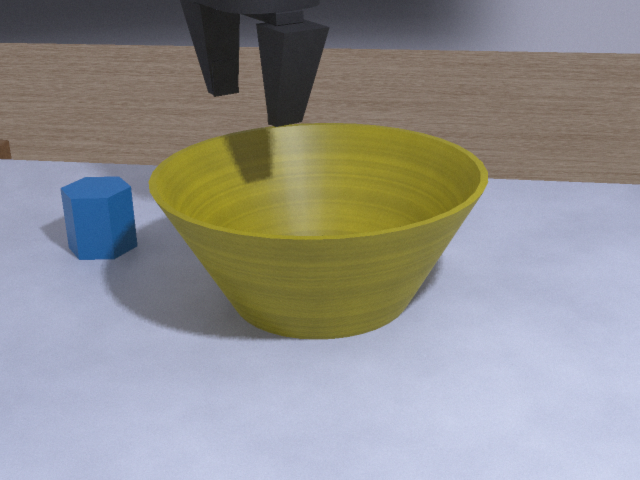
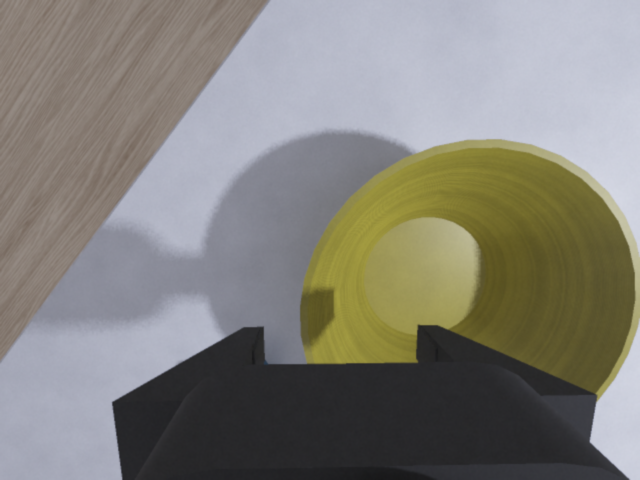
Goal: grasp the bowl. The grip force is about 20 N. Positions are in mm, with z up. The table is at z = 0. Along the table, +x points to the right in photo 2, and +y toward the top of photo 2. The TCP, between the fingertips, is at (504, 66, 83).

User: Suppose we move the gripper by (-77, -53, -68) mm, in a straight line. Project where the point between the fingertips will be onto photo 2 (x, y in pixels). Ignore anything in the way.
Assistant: (213, 367)

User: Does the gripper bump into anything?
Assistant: Yes.

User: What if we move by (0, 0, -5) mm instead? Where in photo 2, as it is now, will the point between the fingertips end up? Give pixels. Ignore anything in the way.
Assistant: (339, 336)

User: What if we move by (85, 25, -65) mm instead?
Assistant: (472, 248)

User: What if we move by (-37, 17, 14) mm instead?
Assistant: (240, 317)

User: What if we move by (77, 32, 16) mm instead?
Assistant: (570, 278)

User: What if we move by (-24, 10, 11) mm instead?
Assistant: (279, 333)

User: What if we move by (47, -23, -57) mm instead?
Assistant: (410, 330)

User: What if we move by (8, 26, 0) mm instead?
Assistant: (361, 280)

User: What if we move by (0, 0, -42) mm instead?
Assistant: (334, 304)
